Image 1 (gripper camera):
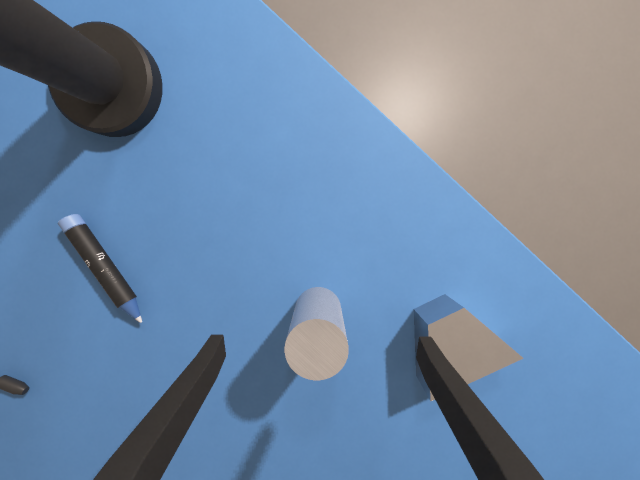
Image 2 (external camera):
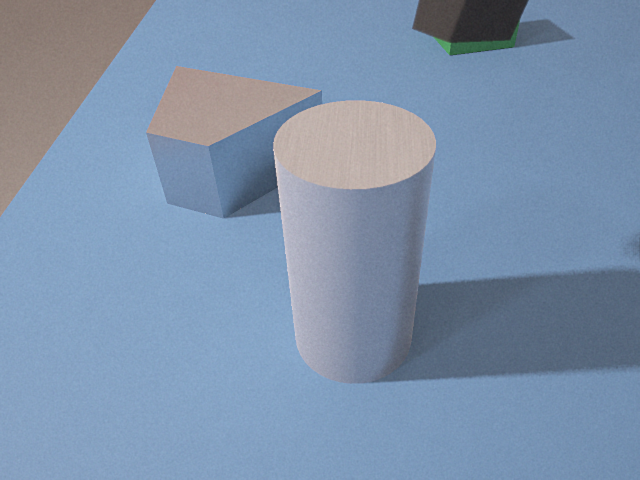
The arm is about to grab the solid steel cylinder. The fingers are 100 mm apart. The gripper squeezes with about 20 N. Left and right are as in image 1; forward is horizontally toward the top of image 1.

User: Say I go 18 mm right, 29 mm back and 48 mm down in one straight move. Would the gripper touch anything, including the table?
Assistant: No.
